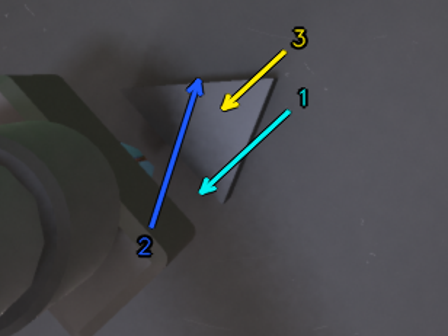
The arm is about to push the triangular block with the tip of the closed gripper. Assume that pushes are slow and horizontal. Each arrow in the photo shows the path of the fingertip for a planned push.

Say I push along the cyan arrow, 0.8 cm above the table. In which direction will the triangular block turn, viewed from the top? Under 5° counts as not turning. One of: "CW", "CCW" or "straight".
CW
